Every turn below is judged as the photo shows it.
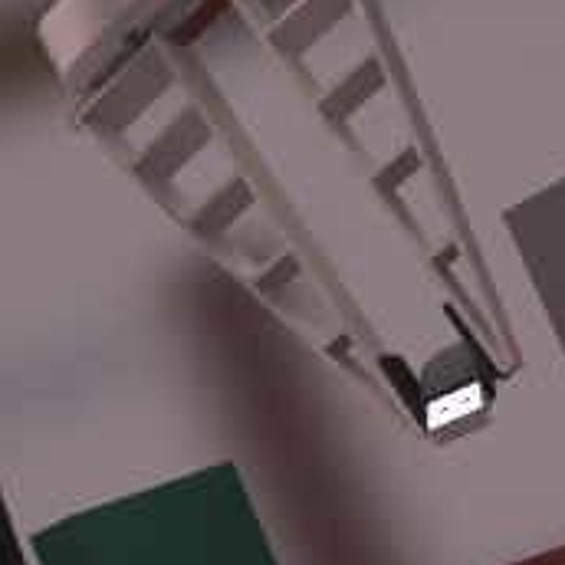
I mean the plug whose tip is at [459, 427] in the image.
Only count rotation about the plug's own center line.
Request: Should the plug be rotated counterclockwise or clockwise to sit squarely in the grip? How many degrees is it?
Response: 15° counterclockwise
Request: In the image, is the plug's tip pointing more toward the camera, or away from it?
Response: toward
